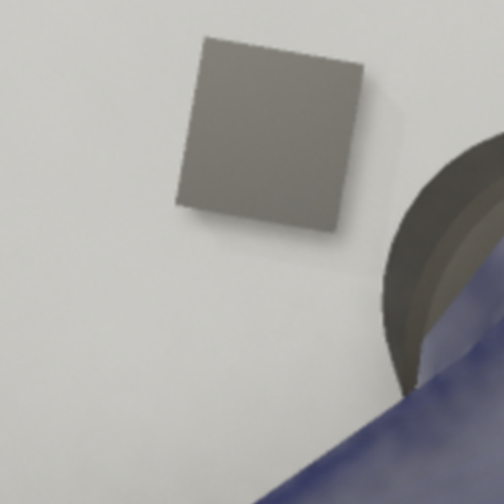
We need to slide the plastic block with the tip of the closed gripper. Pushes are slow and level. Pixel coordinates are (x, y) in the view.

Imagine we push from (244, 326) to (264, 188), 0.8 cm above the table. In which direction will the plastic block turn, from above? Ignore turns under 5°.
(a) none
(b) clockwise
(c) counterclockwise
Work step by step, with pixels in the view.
In the view, it goes mostly up.
The center of mass is at (270, 132).
The push's line passes through the center of mass.
Pushing up, through the center of mass, slides it with almost no turn.
Answer: a
